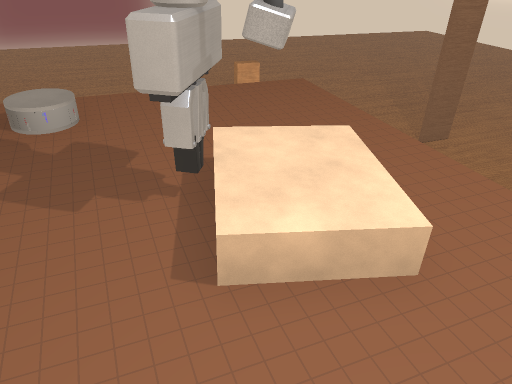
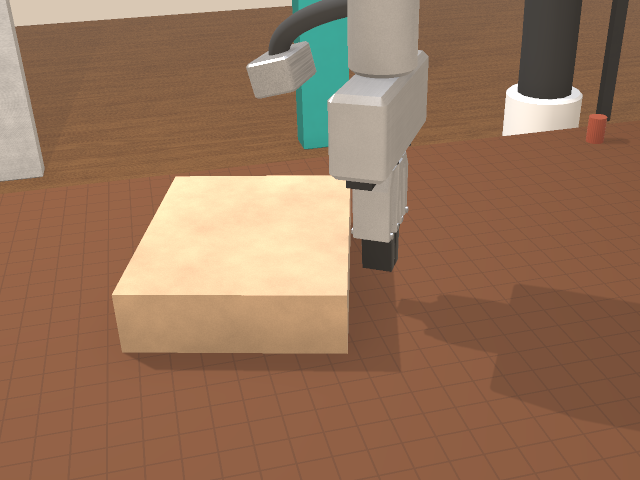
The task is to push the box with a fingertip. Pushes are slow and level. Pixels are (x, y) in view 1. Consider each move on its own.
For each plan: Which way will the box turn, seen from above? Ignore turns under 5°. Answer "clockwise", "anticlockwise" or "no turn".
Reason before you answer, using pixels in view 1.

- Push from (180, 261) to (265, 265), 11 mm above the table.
Center of mass: (297, 188)
Looking along the push, its line passes 94 mm right of the center of mass.
Pushing on the right turns it counterclockwise.
Answer: anticlockwise

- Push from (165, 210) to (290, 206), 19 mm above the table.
Center of mass: (297, 188)
Looking along the push, its line passes 24 mm right of the center of mass.
Pushing on the right turns it counterclockwise.
Answer: anticlockwise
